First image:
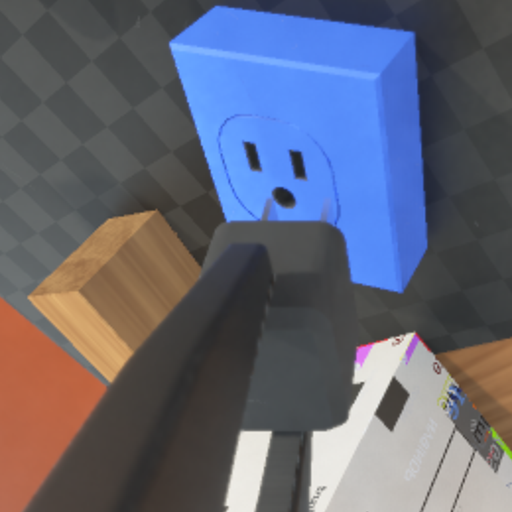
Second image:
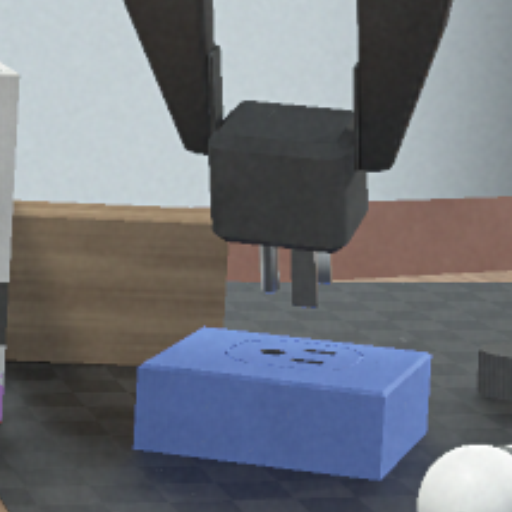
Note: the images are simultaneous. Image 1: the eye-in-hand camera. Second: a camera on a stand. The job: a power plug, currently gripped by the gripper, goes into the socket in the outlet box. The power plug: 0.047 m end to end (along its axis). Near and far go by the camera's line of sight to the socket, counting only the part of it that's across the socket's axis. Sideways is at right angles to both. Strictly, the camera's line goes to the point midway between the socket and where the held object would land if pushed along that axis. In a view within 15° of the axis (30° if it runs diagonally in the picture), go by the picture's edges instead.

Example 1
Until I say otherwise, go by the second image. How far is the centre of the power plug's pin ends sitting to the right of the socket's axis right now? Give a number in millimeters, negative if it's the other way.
-1.4
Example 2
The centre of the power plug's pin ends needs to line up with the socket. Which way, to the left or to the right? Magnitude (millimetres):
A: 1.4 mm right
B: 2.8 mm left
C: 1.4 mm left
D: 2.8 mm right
A
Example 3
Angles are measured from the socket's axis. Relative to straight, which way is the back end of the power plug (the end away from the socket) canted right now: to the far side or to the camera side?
Camera side
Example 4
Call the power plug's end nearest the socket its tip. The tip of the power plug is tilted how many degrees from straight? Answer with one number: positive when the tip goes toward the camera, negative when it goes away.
-17.7°
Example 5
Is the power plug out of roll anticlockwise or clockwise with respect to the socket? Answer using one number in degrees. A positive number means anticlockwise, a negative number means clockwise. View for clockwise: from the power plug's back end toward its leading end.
-0.9
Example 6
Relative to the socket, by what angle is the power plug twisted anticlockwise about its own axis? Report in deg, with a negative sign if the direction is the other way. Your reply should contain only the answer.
-0.9
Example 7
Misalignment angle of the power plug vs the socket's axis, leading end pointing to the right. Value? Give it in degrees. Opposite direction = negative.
4.7
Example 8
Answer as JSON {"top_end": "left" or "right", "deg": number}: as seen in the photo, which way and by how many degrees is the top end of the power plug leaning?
{"top_end": "left", "deg": 4.7}
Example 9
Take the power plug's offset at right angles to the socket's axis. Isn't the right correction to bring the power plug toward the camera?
No
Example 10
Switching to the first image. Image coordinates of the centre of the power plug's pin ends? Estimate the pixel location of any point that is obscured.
(305, 227)
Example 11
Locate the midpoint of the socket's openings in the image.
(279, 178)
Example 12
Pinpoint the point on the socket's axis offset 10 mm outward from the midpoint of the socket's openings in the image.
(260, 201)
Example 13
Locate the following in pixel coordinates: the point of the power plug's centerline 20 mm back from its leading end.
(292, 286)
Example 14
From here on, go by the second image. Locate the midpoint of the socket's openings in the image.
(294, 354)
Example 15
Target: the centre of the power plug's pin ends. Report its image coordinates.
(292, 292)
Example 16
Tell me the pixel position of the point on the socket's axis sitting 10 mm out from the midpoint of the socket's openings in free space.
(296, 316)
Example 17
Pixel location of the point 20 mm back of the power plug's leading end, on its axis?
(290, 220)
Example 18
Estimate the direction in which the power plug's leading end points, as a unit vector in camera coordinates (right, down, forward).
[0.02, 0.93, 0.37]
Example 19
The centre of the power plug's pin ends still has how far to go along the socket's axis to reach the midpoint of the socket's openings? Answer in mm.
19.5 mm
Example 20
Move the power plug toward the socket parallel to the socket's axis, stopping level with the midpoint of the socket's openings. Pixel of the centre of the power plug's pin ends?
(288, 369)
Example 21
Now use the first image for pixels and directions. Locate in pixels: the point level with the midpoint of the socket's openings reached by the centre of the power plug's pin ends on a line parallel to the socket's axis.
(340, 179)
